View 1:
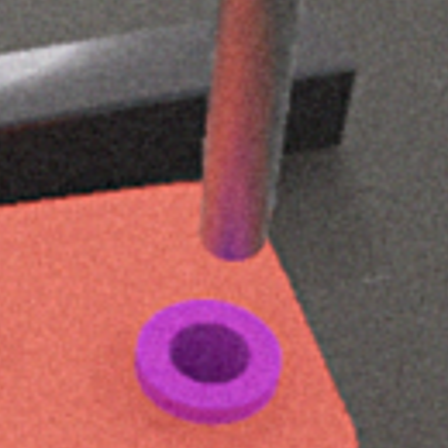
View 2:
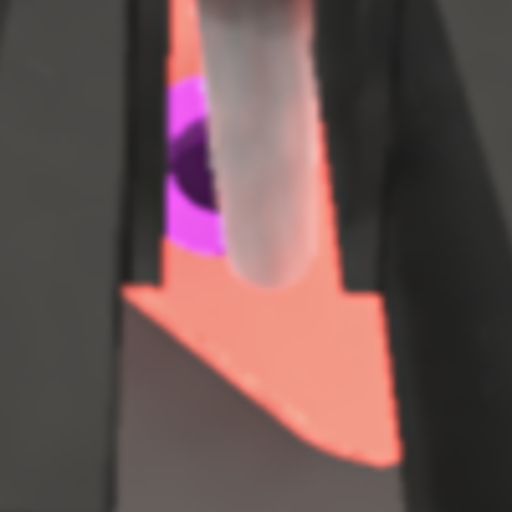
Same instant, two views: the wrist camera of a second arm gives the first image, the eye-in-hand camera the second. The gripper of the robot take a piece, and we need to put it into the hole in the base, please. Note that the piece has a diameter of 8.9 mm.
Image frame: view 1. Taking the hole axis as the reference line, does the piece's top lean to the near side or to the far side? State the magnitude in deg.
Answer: Near side, 11 degrees
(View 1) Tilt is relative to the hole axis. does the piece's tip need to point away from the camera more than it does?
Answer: no
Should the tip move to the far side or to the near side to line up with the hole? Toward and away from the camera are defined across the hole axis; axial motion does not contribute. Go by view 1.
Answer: Near side
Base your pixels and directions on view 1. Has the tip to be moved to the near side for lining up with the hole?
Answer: Yes
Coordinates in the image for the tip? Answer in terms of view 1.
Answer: x=233, y=233
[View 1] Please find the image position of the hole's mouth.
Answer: x=209, y=352
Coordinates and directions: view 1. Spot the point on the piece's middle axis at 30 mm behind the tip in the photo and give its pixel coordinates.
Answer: x=251, y=76
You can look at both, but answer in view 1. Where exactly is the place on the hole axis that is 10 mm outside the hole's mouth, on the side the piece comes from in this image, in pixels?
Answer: x=218, y=298
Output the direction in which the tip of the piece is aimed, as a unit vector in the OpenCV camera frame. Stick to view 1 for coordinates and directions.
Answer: [-0.03, 0.49, 0.87]
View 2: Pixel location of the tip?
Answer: x=269, y=245
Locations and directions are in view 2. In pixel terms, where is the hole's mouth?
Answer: x=219, y=162
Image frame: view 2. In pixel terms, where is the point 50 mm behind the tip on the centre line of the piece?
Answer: x=260, y=88
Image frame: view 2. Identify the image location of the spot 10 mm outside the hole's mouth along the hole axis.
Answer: x=223, y=152
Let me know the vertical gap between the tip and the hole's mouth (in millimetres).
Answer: 11.7 mm
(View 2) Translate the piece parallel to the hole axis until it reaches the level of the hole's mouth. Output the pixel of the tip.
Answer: x=262, y=253
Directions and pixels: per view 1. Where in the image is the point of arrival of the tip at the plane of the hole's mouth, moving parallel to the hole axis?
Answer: x=223, y=296
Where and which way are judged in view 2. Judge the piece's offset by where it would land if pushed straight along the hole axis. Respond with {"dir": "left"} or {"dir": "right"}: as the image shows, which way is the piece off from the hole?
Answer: {"dir": "right"}
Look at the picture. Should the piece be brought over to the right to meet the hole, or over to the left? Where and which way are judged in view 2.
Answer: left
